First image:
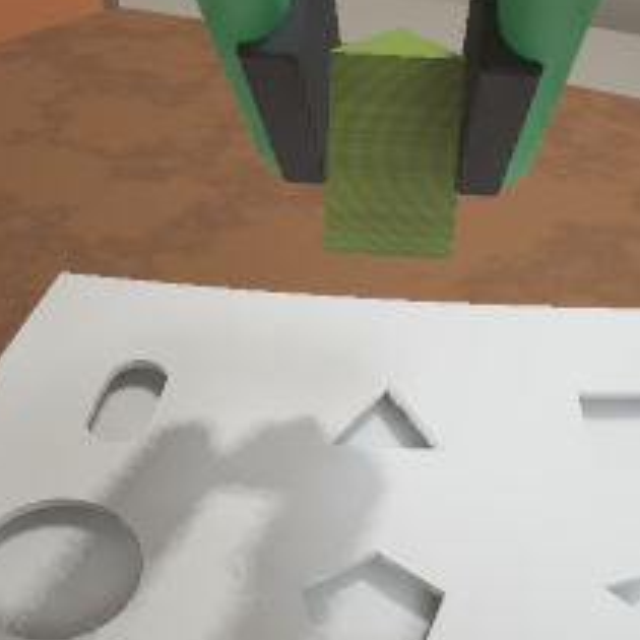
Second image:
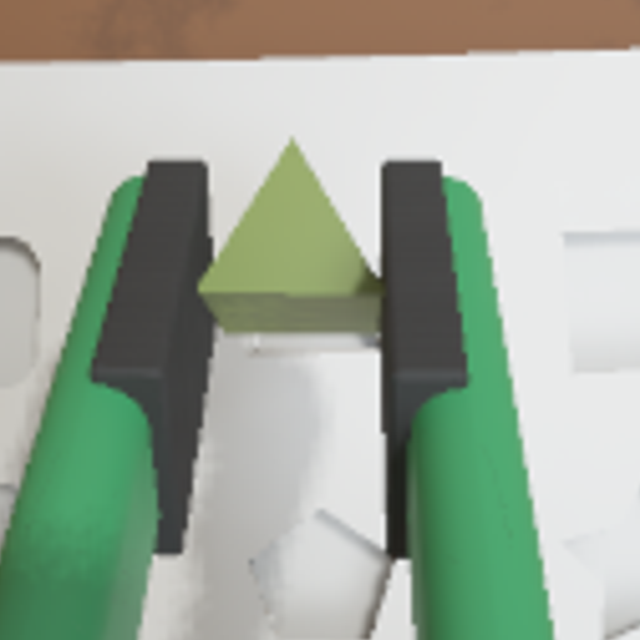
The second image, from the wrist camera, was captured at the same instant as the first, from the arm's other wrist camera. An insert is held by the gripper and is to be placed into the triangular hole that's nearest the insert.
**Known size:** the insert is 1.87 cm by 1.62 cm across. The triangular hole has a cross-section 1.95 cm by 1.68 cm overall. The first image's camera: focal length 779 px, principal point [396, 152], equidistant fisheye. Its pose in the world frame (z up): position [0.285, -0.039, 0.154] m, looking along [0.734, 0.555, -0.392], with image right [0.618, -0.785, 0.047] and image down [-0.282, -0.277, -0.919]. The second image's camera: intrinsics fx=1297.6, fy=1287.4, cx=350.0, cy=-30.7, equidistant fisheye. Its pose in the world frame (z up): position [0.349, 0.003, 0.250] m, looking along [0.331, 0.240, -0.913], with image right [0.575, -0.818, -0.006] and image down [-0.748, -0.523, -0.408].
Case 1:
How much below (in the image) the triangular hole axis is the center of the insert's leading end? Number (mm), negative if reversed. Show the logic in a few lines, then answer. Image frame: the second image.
Leading end at [303, 291], triangular hole at [317, 312]
Gap along the axis ≈ 41.9 mm
Pushed straight in, it lands at [314, 337]
Its miss has a component of 25.9 px down in the image
Scale that way ≈ 6.4 px/mm
Offset = 25.9 / 6.4 = 4.0 mm
Answer: +4.0

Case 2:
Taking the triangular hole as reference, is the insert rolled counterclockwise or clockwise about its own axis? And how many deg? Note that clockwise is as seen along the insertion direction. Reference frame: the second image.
Clockwise, 1°

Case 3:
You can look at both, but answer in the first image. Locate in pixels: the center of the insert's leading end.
[390, 238]

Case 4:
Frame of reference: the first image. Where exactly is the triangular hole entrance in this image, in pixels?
[383, 422]

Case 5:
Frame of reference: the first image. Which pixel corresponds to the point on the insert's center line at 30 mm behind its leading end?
[399, 46]

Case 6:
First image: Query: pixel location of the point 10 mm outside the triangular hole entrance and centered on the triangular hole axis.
[386, 382]

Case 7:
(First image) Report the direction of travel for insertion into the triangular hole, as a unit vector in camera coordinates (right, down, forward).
[-0.05, 0.92, 0.39]

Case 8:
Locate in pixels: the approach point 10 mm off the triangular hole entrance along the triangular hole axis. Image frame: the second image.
[315, 301]

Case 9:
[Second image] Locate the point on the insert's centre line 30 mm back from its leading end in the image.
[291, 240]

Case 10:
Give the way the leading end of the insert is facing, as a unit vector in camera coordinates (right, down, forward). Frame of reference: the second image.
[0.01, 0.41, 0.91]

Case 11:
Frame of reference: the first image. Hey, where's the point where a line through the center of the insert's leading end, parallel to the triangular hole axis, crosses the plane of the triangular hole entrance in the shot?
[380, 437]
